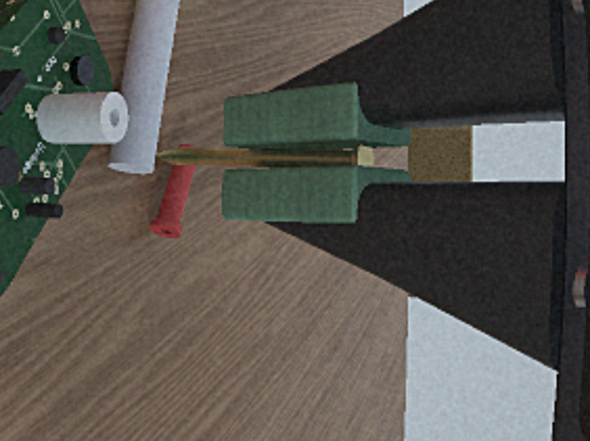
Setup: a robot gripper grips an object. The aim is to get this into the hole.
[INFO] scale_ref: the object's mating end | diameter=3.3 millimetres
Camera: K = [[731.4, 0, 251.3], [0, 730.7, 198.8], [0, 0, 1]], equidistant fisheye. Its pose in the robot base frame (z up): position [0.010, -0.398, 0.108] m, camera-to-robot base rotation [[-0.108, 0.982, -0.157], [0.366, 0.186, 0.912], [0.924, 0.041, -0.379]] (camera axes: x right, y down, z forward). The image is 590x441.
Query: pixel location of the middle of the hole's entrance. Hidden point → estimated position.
(114, 117)
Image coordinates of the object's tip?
(155, 155)
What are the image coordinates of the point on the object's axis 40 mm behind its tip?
(343, 159)
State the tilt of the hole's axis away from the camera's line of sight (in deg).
57°
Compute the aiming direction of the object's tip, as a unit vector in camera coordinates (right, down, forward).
[-0.86, -0.05, 0.50]
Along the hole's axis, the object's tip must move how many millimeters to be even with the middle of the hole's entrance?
8 mm
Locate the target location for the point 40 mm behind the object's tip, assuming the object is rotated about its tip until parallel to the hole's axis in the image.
(353, 159)
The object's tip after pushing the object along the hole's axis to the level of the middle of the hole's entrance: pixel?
(119, 155)
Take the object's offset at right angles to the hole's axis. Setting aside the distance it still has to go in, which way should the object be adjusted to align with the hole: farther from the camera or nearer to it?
Nearer
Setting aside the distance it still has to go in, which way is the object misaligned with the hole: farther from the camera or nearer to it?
Farther
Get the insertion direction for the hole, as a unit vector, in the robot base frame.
[0.00, 0.00, -1.00]
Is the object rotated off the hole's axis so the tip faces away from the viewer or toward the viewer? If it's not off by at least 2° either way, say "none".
away
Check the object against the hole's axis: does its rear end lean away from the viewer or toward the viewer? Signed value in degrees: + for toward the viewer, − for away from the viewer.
8
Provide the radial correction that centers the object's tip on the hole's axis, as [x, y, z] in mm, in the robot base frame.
[-6.9, -3.8, 0.0]
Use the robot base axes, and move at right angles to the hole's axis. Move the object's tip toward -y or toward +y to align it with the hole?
-y
